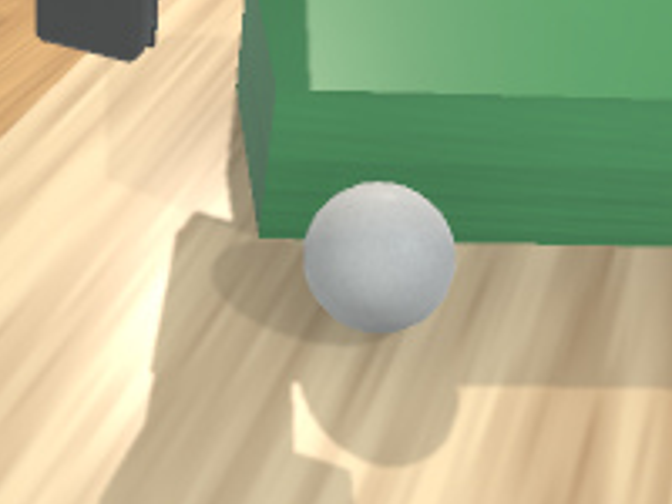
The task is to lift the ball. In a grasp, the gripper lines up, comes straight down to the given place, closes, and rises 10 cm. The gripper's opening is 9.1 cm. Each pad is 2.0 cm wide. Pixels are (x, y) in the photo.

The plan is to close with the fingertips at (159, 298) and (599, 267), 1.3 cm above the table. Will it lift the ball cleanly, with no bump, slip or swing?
Yes
